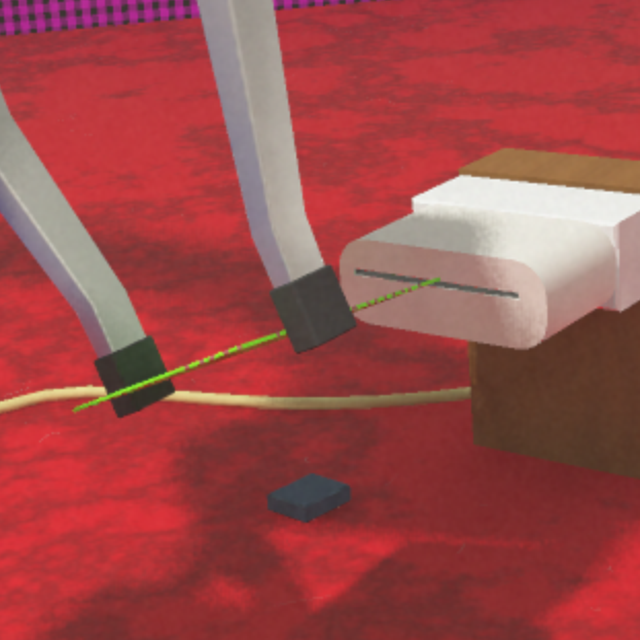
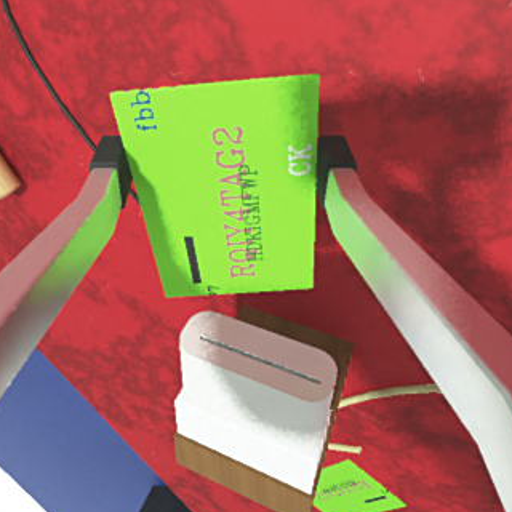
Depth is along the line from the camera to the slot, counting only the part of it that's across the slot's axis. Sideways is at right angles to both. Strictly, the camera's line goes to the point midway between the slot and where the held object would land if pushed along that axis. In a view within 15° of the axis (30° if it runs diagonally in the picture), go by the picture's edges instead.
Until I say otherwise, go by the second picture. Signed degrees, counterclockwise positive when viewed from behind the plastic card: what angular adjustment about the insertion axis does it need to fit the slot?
-24
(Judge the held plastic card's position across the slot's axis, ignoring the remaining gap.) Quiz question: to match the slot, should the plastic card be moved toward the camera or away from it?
Away from it
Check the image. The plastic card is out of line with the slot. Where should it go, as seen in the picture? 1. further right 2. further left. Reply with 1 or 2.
1
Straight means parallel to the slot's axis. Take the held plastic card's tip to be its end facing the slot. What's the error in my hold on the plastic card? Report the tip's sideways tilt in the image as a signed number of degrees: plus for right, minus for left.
5°
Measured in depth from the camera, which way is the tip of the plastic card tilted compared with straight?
Away from the camera
